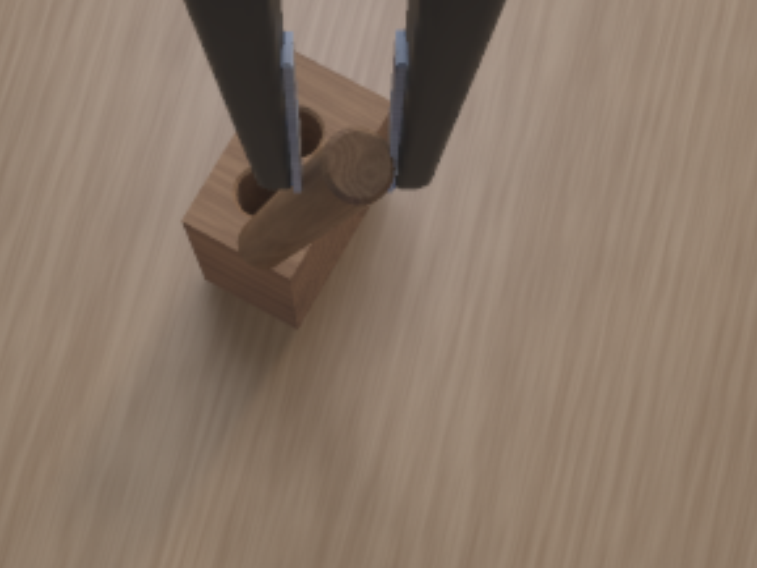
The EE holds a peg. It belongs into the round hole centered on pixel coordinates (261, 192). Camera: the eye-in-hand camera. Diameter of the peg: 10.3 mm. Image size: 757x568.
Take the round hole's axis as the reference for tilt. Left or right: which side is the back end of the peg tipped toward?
Right
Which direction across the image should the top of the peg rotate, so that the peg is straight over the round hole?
Left
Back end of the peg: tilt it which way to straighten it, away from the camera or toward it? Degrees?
Away from the camera, 16°
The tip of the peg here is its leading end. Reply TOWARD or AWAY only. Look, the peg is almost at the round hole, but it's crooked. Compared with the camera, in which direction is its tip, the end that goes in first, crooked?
AWAY
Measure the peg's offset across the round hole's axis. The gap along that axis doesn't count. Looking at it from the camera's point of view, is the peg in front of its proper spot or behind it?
front
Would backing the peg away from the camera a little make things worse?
No
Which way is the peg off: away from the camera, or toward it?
toward
